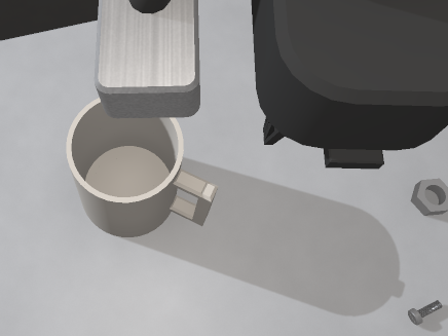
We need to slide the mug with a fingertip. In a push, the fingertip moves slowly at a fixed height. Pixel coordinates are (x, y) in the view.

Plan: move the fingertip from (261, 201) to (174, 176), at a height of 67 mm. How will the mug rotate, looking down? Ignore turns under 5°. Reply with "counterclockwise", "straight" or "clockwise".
straight
